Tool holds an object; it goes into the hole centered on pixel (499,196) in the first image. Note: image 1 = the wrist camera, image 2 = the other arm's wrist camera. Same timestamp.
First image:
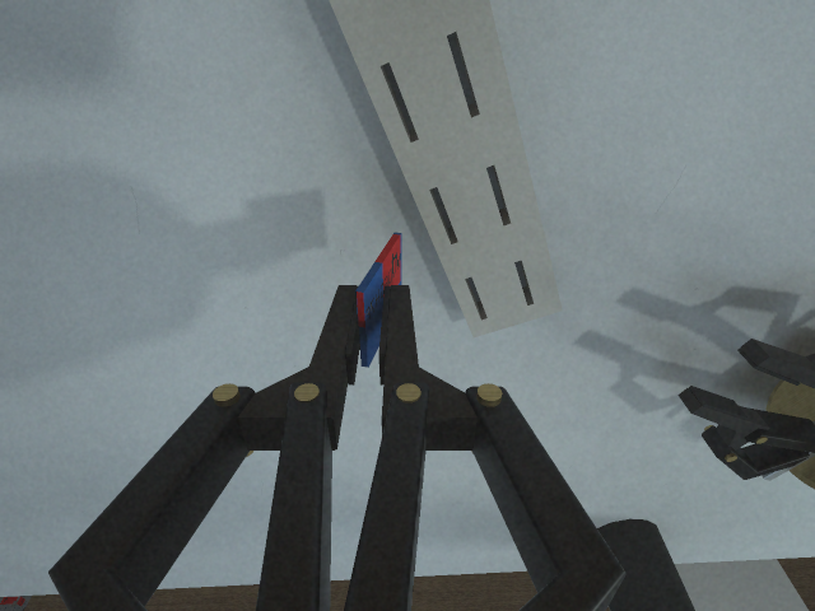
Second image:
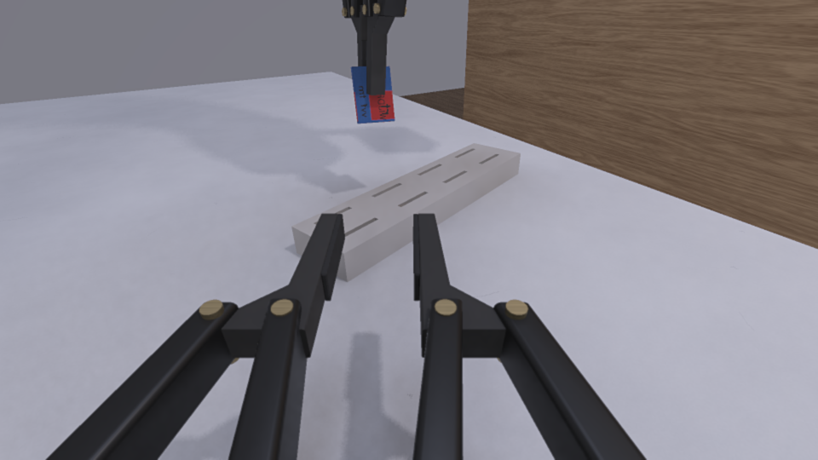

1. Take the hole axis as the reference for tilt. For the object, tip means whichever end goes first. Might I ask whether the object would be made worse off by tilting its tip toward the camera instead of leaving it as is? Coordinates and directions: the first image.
No
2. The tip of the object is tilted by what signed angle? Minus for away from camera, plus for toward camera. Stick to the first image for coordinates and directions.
-8.6°
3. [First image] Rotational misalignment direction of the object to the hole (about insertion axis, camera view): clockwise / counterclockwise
clockwise
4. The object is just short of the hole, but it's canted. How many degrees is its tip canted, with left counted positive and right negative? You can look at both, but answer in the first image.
-15.4°
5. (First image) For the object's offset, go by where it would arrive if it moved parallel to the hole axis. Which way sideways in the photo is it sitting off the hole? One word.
left
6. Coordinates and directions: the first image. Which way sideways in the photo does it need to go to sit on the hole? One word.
right
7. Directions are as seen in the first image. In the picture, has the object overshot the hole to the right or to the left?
It has overshot to the left.
